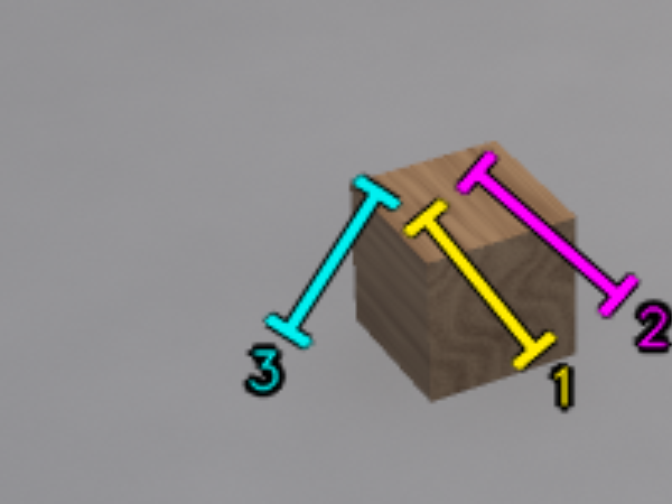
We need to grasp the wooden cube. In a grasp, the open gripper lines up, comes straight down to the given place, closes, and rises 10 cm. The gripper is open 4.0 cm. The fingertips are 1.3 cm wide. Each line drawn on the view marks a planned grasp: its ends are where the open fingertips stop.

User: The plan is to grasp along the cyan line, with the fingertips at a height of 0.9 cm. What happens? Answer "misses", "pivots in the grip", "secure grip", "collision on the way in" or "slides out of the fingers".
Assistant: slides out of the fingers
